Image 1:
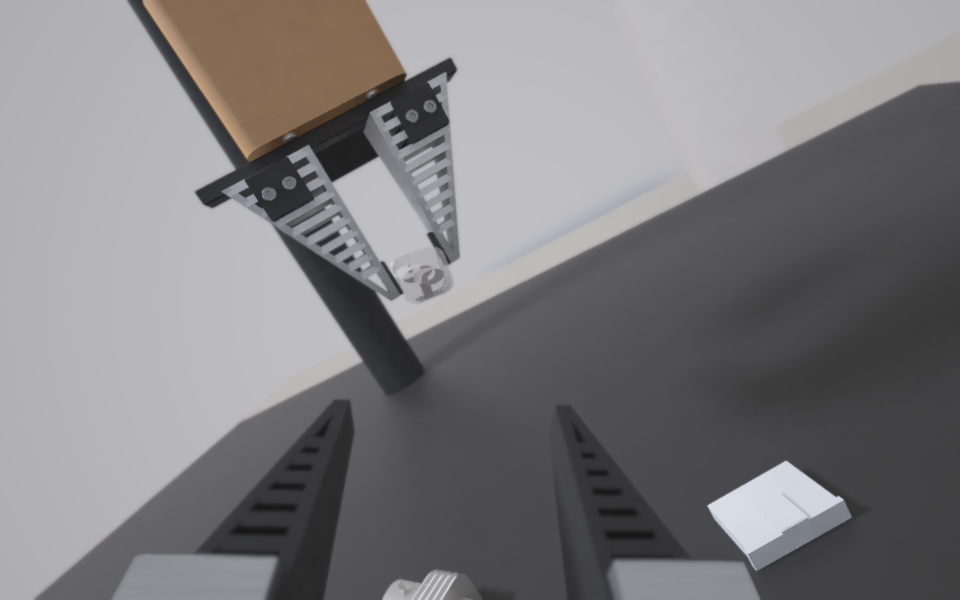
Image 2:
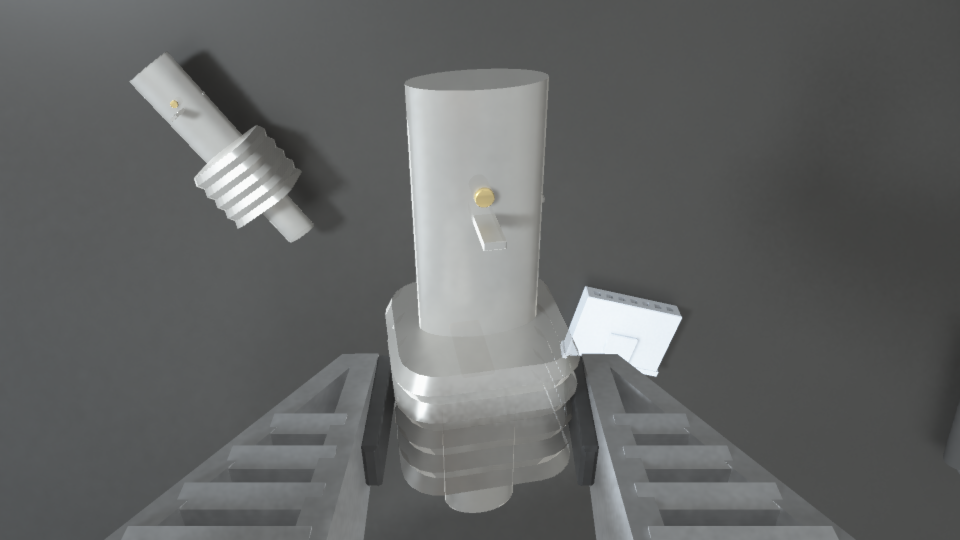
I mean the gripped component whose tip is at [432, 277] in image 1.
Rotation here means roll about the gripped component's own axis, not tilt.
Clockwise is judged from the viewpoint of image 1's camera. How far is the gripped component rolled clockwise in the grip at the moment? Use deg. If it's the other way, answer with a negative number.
11

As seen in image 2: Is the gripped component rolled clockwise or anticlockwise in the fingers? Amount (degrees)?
11 deg anticlockwise

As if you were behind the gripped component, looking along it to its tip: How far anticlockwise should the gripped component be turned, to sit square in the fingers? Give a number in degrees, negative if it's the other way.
-11
